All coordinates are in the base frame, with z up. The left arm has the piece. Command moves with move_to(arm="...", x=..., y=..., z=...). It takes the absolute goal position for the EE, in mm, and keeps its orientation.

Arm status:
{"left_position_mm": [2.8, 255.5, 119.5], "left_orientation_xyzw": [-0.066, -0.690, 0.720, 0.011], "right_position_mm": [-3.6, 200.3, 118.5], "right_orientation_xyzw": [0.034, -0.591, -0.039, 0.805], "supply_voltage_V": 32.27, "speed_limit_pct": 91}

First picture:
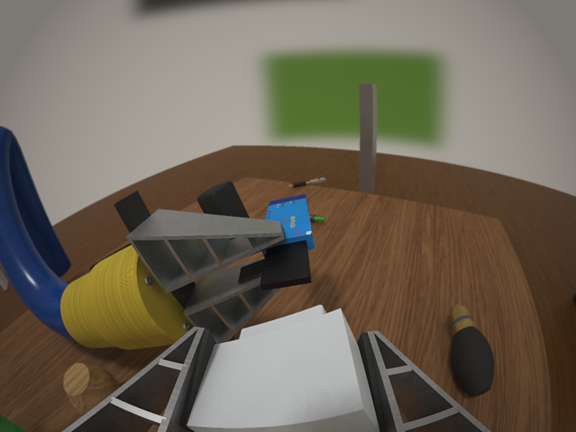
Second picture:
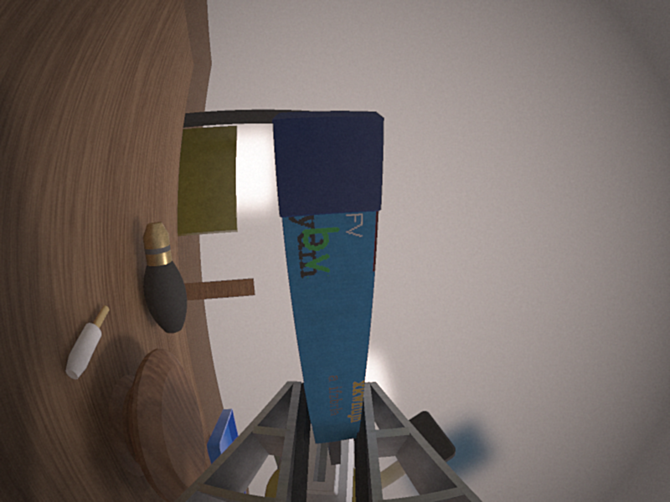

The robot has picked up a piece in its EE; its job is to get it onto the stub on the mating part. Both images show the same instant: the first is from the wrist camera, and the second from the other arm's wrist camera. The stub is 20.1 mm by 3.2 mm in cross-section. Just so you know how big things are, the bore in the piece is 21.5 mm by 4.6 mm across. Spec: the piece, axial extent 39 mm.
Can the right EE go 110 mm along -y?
move_to(arm="right", x=-3.6, y=90.3, z=118.5)

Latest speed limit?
91%
